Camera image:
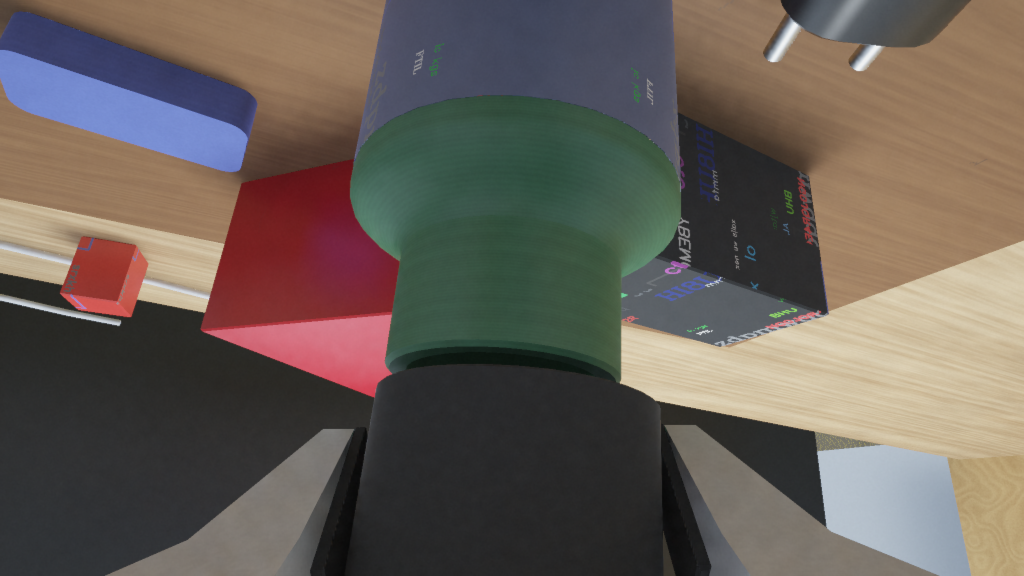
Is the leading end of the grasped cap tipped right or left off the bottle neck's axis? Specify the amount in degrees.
1° right
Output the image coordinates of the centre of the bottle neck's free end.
(502, 380)
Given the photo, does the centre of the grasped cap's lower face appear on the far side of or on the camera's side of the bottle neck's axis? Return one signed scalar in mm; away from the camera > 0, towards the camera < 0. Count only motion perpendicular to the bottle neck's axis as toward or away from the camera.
1
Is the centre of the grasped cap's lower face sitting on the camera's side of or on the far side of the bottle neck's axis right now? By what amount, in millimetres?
1 mm to the far side
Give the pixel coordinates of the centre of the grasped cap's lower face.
(517, 402)
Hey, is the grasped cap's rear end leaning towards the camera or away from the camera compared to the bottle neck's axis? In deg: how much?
0°
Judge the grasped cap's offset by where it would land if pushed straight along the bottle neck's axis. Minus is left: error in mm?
2 mm
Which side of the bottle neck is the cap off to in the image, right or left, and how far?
Right, 2 mm
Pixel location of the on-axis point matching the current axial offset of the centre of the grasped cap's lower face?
(500, 400)
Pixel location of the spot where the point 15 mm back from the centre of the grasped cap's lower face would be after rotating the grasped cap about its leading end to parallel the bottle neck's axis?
(510, 517)
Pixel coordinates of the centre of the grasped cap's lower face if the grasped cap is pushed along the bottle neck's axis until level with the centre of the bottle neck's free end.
(518, 382)
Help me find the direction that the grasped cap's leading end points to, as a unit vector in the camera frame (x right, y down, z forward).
[0.08, -0.92, 0.39]
